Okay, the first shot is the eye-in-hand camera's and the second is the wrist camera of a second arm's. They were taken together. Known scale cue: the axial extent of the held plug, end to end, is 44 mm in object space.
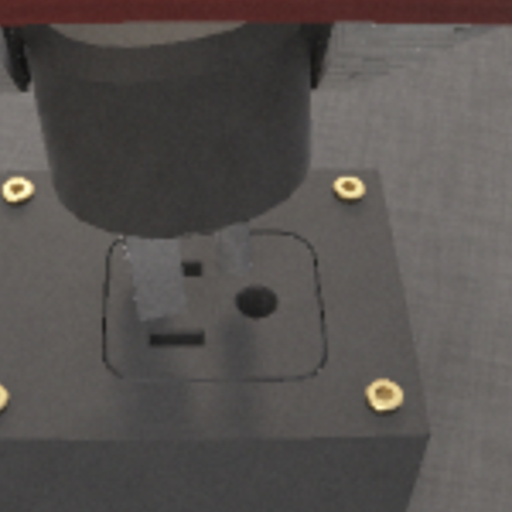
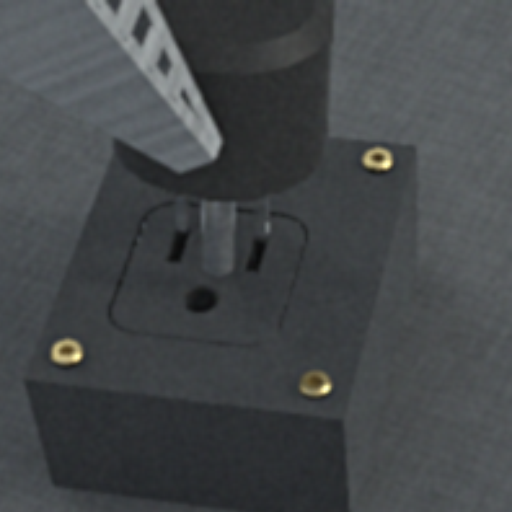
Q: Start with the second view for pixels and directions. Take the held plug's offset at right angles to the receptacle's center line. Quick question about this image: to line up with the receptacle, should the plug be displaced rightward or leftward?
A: It should be displaced leftward.
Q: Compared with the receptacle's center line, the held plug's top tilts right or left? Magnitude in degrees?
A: Right, 6.0°
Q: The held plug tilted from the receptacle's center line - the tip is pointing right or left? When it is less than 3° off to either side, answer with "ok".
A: Left
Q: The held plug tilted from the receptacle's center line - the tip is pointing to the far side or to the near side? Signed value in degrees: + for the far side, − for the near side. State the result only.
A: -3.3
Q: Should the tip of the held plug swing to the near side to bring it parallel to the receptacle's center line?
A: No
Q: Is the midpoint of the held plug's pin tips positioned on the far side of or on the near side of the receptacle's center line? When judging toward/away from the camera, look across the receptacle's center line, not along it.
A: Far side
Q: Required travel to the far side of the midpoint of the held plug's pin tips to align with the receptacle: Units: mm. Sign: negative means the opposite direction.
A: -2
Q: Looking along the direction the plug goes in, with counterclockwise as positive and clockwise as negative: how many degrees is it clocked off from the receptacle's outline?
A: 9.8°
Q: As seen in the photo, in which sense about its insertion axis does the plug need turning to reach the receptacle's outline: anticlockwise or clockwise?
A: clockwise
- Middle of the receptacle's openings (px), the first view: (213, 302)
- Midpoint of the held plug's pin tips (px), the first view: (192, 275)
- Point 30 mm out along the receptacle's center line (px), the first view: (219, 132)
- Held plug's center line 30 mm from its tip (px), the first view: (171, 89)
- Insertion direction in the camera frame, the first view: [0.02, 0.73, 0.69]
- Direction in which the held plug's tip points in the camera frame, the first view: [0.11, 0.78, 0.62]
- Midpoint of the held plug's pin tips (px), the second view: (220, 243)
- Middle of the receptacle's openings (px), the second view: (209, 272)
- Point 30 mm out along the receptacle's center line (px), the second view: (187, 118)
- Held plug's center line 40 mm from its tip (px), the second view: (220, 14)
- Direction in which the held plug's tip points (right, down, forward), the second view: [-0.06, 0.60, 0.80]
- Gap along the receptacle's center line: 4 mm
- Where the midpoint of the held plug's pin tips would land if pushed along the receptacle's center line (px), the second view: (223, 260)
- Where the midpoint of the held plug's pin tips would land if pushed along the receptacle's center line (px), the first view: (191, 294)
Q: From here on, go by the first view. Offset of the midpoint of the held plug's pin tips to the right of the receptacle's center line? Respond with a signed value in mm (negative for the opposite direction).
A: -3
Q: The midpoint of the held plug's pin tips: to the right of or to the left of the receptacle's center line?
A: Left
